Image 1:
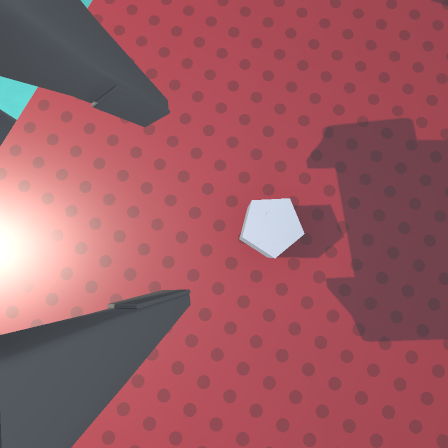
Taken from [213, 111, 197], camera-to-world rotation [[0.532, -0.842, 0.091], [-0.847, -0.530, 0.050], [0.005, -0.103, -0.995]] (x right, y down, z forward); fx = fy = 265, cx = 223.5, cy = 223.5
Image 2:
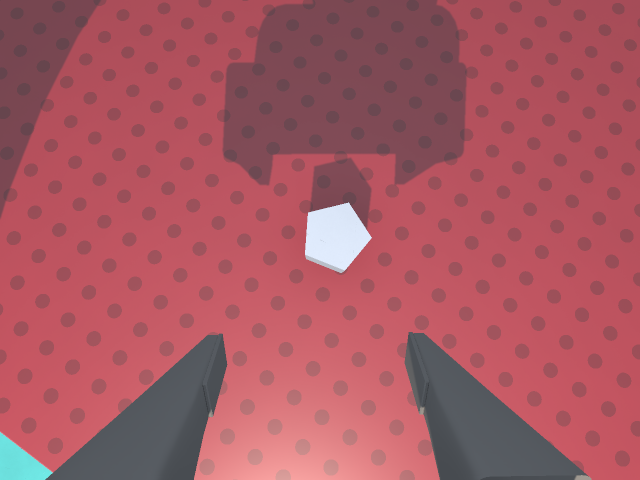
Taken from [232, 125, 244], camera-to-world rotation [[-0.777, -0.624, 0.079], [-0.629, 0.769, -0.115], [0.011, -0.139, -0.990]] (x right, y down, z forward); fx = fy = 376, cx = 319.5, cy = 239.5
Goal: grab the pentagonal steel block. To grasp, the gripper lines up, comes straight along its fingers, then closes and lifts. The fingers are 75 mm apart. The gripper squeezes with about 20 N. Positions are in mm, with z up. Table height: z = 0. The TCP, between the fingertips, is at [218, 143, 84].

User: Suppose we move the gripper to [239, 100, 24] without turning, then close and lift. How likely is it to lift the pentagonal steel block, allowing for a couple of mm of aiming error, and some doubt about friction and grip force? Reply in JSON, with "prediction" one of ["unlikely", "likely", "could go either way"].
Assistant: {"prediction": "could go either way"}

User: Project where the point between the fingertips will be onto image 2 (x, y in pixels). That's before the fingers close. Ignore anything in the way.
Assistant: [333, 251]

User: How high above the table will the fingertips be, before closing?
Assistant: 24 mm

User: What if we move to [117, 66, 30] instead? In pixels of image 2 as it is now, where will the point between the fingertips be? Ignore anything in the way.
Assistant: [542, 340]

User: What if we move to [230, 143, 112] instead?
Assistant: [289, 338]

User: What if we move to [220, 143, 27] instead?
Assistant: [312, 331]

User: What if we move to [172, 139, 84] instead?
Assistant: [409, 413]

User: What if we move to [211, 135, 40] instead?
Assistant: [335, 332]

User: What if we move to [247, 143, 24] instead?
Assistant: [276, 300]

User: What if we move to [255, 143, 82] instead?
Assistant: [248, 291]

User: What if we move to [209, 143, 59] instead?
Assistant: [329, 351]
